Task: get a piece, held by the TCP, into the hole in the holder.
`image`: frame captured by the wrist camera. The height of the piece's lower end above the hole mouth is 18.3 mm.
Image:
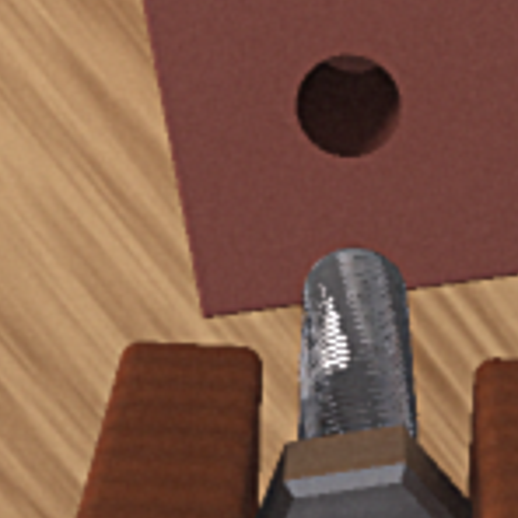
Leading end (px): (354, 294)
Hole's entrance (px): (348, 106)
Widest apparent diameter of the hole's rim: 106 px
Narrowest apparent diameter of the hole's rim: 102 px
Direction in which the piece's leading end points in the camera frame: [-0.07, -0.44, 0.90]
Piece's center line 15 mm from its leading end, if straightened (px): (349, 390)
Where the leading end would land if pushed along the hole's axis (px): (360, 198)
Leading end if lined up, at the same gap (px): (341, 194)
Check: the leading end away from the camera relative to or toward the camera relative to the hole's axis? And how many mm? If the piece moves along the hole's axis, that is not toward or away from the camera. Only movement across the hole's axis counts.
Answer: 5.7 mm away
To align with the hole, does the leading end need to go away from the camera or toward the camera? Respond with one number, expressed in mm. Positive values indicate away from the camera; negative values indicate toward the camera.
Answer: -5.7
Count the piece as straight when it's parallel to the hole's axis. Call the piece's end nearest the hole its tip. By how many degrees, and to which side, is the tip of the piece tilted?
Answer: 2° to the left
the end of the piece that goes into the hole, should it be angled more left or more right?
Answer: right
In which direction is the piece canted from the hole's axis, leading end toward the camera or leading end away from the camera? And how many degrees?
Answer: 2° toward
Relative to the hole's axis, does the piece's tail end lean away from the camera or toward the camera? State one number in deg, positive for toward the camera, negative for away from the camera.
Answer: -2
